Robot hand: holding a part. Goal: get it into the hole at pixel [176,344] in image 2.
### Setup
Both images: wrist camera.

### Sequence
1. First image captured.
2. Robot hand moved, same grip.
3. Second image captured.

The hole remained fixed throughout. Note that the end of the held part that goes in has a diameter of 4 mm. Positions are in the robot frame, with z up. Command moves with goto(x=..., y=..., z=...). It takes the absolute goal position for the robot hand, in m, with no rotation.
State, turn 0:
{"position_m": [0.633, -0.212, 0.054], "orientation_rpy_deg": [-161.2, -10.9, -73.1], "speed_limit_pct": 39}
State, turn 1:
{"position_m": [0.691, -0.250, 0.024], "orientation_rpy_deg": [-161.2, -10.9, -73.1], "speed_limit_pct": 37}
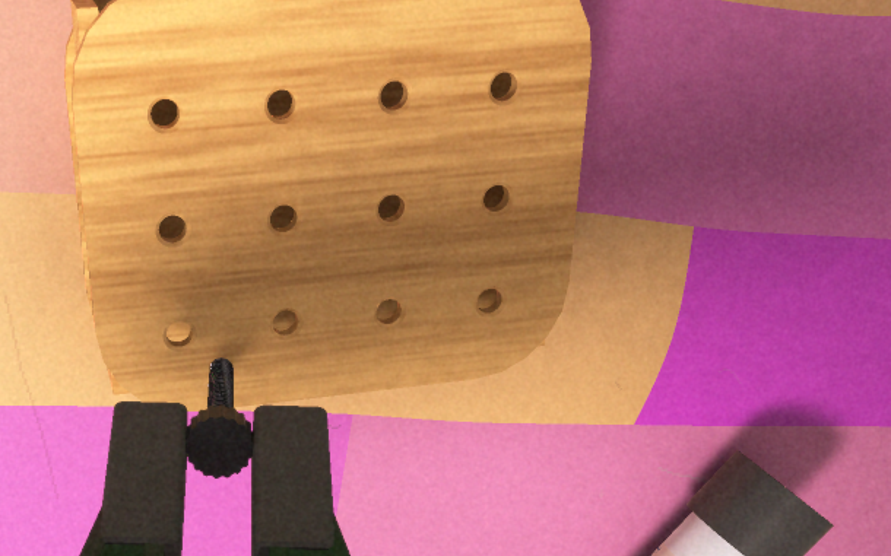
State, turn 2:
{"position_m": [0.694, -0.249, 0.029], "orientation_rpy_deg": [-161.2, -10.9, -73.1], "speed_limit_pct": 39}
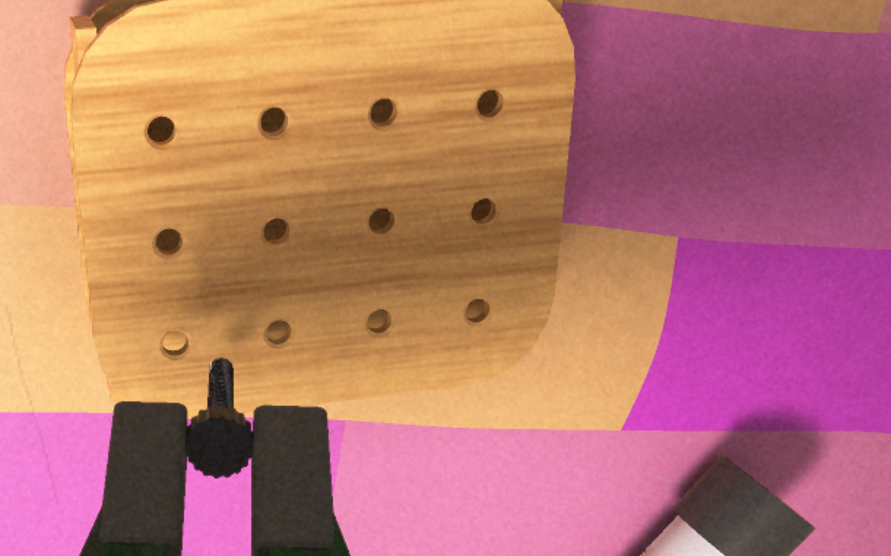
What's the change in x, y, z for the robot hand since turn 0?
[0.061, -0.037, -0.025]
